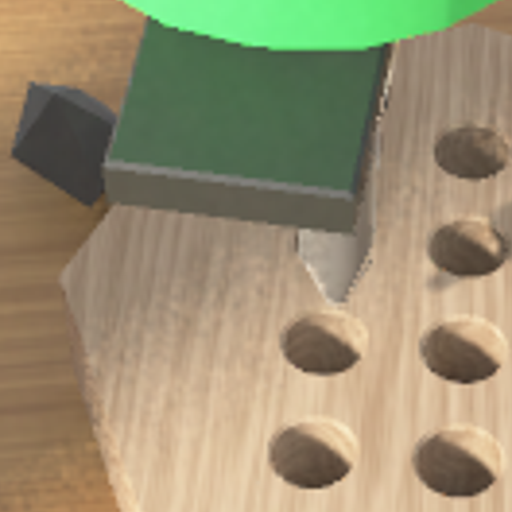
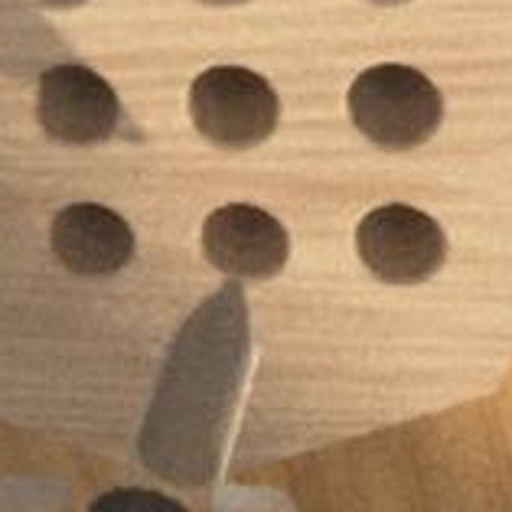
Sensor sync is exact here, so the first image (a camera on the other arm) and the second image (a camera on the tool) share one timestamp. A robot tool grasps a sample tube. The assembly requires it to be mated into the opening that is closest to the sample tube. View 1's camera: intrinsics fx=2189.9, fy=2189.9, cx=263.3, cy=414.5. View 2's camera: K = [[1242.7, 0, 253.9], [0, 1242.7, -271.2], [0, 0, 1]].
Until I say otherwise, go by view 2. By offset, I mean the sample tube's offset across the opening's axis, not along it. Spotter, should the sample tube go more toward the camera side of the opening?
No
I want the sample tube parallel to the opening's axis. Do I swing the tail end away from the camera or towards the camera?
Towards
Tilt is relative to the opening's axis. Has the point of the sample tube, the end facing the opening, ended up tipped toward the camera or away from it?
Toward the camera
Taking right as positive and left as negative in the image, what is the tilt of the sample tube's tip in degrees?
7°
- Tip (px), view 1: (337, 302)
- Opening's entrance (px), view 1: (324, 341)
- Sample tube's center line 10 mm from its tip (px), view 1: (337, 246)
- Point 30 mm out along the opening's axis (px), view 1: (324, 191)
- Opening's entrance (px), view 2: (241, 243)
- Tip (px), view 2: (235, 280)
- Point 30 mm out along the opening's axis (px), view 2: (210, 441)
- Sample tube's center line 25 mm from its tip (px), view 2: (175, 456)
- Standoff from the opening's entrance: 9 mm
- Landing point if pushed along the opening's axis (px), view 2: (243, 231)
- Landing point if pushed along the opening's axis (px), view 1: (336, 343)
